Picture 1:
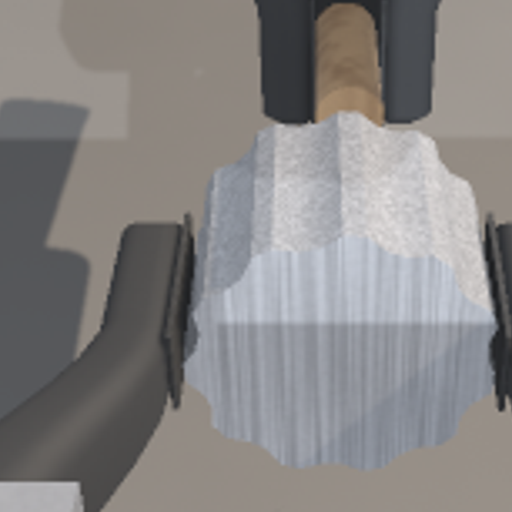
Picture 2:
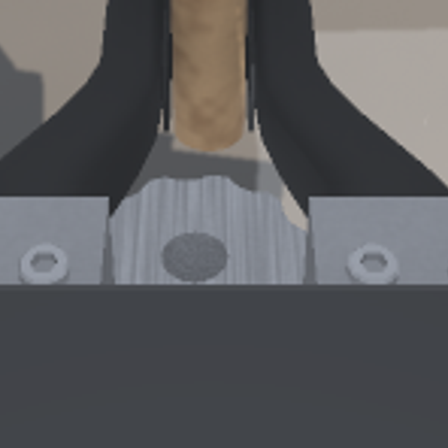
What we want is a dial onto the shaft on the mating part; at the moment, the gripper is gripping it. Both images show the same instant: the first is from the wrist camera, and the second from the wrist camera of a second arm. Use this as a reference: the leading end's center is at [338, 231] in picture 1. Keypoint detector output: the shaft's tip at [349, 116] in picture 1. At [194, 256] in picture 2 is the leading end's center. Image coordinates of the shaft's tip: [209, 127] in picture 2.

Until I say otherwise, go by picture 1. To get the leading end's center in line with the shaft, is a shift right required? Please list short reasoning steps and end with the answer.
Leading end at [338, 231], shaft at [349, 116]
Gap along the axis ≈ 23.2 mm
Pushed straight on, it lands at [334, 125]
Its miss has a component of 15.9 px left
Scale that way ≈ 7.82 px/mm
Offset = 15.9 / 7.82 = 2.0 mm
Answer: yes
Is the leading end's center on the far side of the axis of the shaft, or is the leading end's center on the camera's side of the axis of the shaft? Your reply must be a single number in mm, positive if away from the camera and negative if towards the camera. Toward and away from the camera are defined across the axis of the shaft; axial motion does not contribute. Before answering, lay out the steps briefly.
Picture 1: leading end at [338, 231], shaft at [349, 116]
Picture 2: leading end at [194, 256], shaft at [209, 127]
Let g be the gap along the axis, d the offset away from picture 1's camera, and s the offset to the right in picture 1
s ≈ -2.0 mm
In picture 1 it looks 12.9 mm out along the axis: 0.51 g + 0.86 d + 0.01 s = 12.9
In picture 2 it looks 17.0 mm out along the axis: 0.77 g - 0.64 d + 0.03 s = 17.0
Solving: g = 23.2 mm, d = 1.3 mm
Answer: 1.3
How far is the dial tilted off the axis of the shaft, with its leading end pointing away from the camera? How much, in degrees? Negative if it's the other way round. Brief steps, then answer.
Leading end at [338, 231]
20 mm back along its center line: [341, 349]
If it were straight, that would be at [342, 347]
The difference has a component of 2.4 px away from the camera
At about 7.45 px/mm, that's 2.4 / 7.45 = 0.3 mm
Its tail end leans asin(0.3 / 20) = 1° that way, so its leading end points towards the camera
Answer: -1
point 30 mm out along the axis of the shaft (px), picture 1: [357, 258]
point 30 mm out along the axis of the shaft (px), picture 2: [209, 300]
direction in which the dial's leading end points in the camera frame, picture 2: [0.00, -0.84, -0.54]
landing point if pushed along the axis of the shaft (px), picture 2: [192, 120]
